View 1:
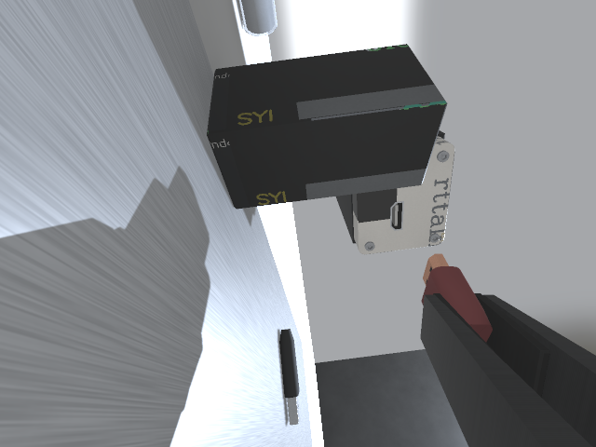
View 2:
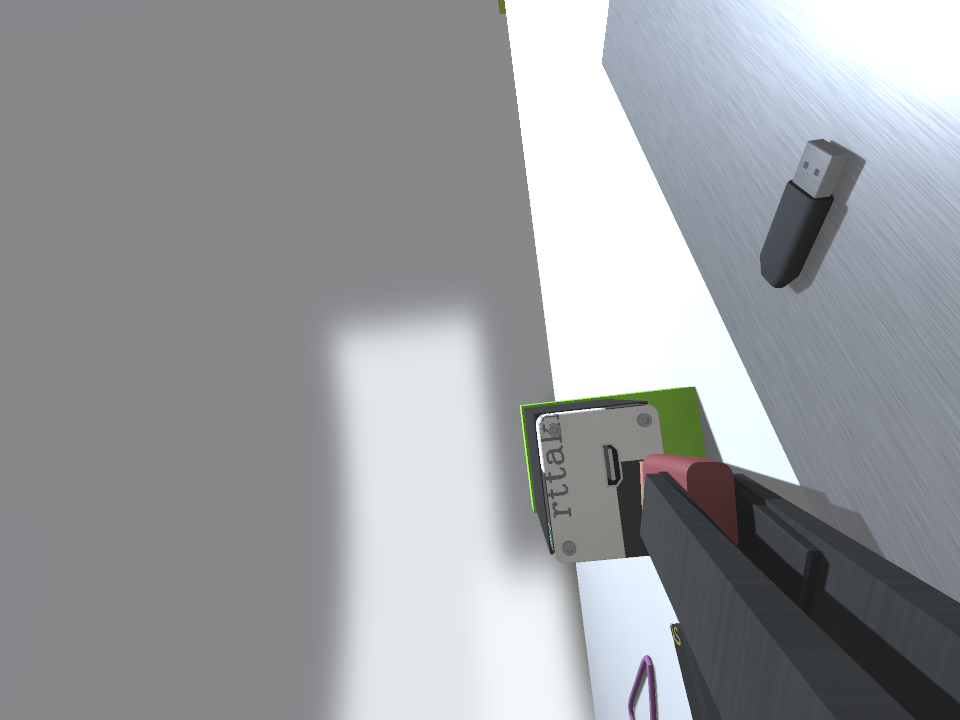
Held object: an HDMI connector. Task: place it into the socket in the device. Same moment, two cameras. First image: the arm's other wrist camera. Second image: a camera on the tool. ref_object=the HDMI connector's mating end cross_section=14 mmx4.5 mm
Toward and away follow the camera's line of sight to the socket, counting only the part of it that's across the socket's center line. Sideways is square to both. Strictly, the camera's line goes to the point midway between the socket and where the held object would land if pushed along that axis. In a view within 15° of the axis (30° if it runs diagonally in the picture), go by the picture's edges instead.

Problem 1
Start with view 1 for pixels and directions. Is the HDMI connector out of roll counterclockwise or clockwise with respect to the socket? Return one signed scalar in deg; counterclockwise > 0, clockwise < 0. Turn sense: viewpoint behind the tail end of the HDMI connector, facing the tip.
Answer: -7
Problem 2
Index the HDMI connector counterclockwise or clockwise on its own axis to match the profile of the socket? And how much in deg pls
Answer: Counterclockwise, 7°
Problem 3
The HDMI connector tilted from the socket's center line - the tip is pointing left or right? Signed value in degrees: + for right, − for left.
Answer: 6
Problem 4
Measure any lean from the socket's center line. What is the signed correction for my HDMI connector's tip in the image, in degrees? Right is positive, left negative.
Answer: -6°
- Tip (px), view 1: (431, 268)
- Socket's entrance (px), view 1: (396, 216)
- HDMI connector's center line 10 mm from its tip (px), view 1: (440, 288)
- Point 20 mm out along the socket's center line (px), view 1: (412, 239)
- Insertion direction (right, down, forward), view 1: [-0.06, -0.48, 0.87]
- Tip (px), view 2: (648, 487)
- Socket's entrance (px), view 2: (612, 464)
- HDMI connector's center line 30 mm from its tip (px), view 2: (706, 505)
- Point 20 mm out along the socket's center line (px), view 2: (628, 474)
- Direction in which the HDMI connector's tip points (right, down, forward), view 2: [-0.01, 0.14, 0.99]
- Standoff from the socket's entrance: 40 mm
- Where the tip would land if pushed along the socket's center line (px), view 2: (612, 464)
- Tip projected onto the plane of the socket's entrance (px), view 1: (396, 216)
